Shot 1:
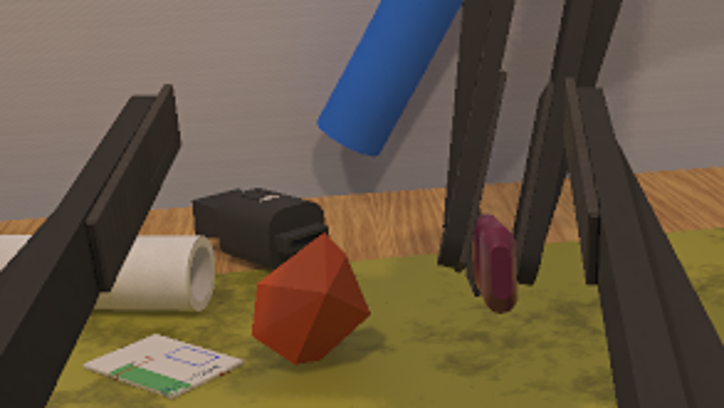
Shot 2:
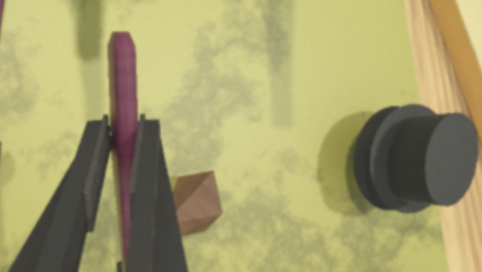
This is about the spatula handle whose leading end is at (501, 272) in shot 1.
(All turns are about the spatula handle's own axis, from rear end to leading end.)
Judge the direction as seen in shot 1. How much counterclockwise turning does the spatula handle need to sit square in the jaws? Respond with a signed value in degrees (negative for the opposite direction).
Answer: -16.1

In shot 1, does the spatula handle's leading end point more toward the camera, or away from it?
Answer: toward

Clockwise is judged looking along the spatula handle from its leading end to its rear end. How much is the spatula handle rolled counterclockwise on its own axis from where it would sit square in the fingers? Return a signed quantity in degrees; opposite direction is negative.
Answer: 16.1
